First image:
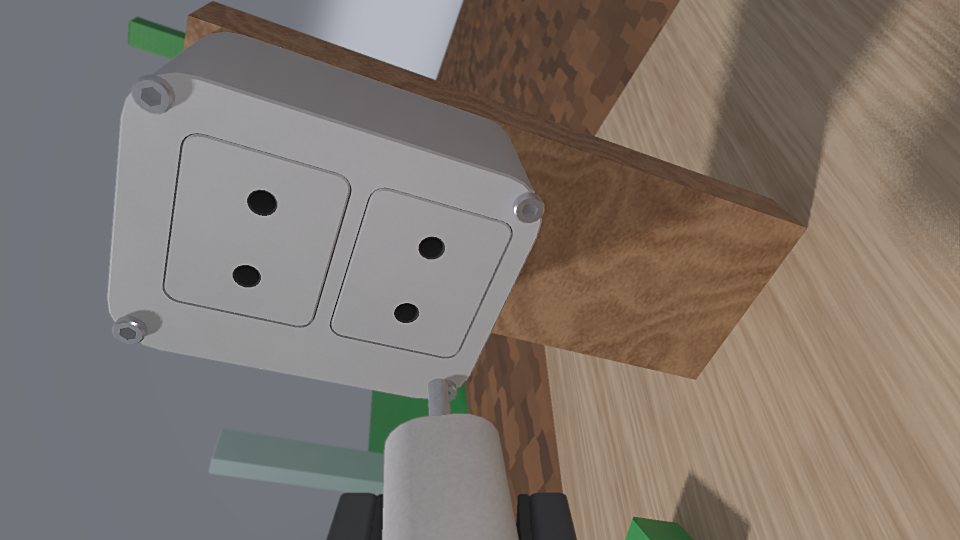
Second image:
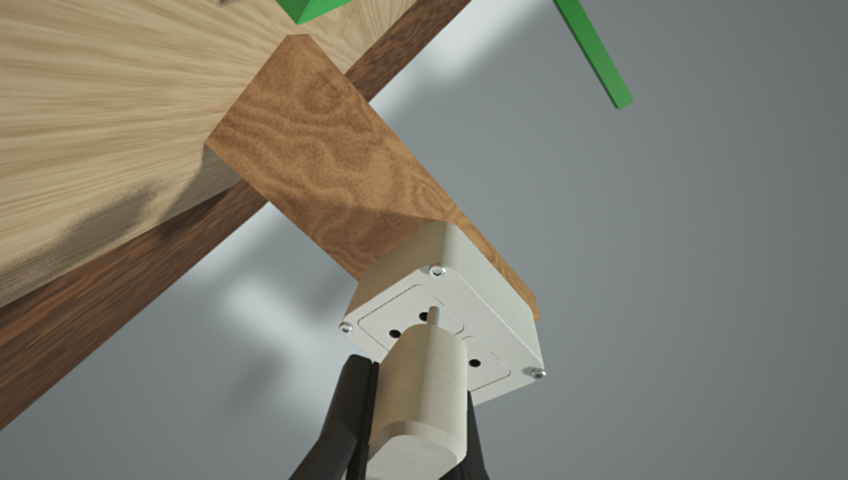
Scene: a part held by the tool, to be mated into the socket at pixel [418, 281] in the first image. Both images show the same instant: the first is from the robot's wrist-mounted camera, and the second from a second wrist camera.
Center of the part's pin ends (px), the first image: (439, 415)
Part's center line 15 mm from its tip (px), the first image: (443, 469)
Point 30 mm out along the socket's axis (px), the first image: (423, 369)
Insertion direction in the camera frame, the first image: [-0.12, -0.54, 0.83]
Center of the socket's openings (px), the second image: (409, 325)
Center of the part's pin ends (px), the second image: (422, 325)
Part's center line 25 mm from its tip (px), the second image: (413, 381)
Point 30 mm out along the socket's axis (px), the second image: (398, 381)
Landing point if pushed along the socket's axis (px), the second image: (427, 290)
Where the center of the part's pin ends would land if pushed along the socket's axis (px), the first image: (434, 355)

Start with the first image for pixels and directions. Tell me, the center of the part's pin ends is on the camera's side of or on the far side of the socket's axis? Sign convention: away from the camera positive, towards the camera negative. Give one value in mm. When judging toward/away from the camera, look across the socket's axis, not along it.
22.9

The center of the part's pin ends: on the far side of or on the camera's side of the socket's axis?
Far side

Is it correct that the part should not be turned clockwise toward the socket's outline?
No

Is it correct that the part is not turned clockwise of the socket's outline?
Yes

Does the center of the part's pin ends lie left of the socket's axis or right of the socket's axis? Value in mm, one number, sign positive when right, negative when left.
2.6

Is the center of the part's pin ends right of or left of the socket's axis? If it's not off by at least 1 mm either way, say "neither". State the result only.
Right
